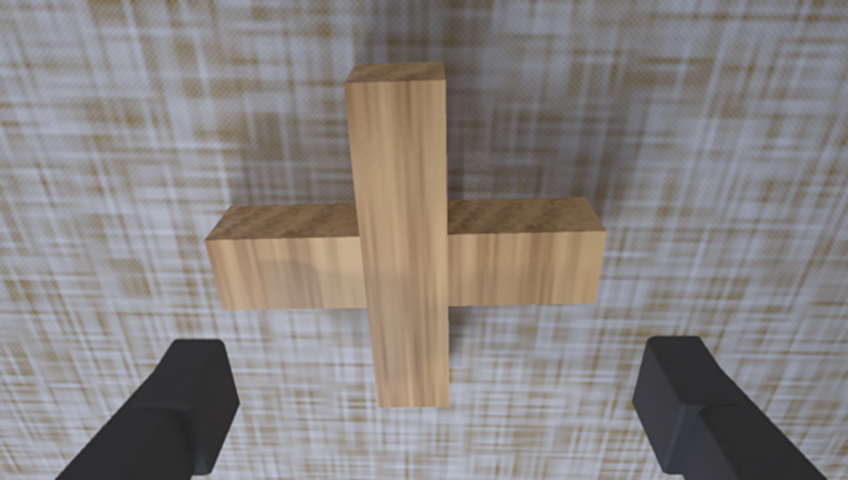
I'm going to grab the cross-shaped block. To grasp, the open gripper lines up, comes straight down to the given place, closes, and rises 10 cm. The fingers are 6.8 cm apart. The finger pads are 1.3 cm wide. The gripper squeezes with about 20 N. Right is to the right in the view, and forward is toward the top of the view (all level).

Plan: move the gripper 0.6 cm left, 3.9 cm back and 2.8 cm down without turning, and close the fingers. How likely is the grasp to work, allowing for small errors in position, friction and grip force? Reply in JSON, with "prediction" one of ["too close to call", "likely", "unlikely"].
{"prediction": "too close to call"}

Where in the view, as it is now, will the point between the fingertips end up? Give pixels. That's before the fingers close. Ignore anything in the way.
(408, 406)

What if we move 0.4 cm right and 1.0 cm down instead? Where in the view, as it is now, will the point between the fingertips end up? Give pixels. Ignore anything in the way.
(453, 333)

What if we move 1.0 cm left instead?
(374, 371)

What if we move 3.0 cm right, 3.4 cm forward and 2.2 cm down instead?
(610, 132)

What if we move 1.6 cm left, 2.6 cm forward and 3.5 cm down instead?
(353, 152)

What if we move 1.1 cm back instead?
(433, 416)
